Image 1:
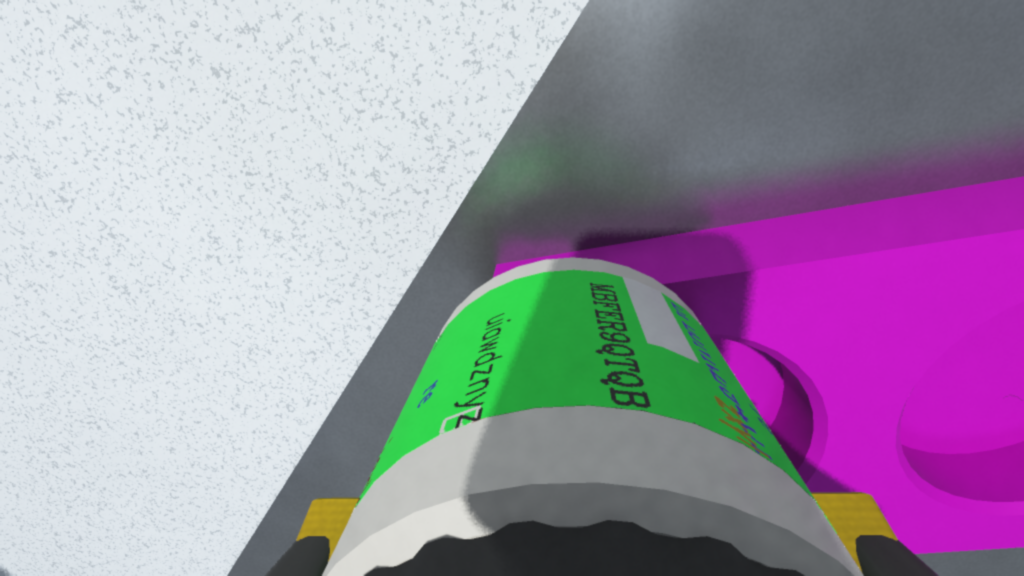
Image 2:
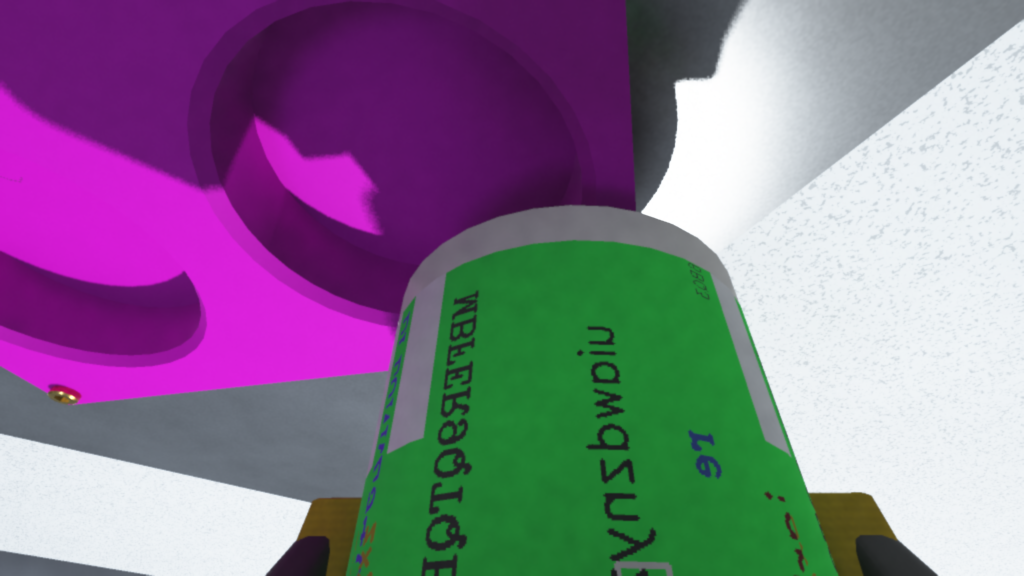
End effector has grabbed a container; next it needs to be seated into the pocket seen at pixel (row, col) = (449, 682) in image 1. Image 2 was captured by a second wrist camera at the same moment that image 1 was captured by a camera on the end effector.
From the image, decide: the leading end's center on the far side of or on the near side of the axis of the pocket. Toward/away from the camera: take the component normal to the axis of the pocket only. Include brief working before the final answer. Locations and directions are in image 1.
Image 1: leading end at (569, 387), pocket at (682, 449)
Image 2: leading end at (563, 318), pocket at (400, 209)
Let g be the gap along the axis, d the offset away from image 1's camera, and s the offset to the right in image 1
s ≈ -20.2 mm
In image 1 it looks -16.0 mm out along the axis: 0.72 g + 0.69 d + 0.08 s = -16.0
In image 2 it looks 9.0 mm out along the axis: 0.64 g - 0.59 d + 0.49 s = 9.0
Solving: g = 5.3 mm, d = -26.3 mm
=> Near side
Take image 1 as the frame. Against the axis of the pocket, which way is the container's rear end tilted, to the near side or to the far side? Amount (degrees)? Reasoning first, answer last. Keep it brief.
If it were straight, the container would be seen about 38° from end-on
It's seen about 34° from end-on
Its rear end leans 38 - 34 = 4° to the near side, so its leading end points to the far side
=> Near side, 4 degrees
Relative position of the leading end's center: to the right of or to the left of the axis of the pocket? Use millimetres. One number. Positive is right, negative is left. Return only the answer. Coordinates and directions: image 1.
-20.2
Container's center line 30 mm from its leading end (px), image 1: (575, 506)
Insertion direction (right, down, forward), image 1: [0.07, -0.44, 0.90]
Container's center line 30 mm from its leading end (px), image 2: (574, 494)
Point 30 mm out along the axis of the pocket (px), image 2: (349, 369)
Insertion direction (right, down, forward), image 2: [0.03, -0.72, 0.69]
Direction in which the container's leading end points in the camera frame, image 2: [0.02, -0.77, 0.63]
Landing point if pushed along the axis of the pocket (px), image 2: (561, 296)
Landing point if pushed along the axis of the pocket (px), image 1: (568, 371)
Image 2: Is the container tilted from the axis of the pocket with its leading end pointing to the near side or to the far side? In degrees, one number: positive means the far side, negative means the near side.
-4
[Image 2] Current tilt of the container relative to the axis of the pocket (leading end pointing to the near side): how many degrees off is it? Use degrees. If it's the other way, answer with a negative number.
4
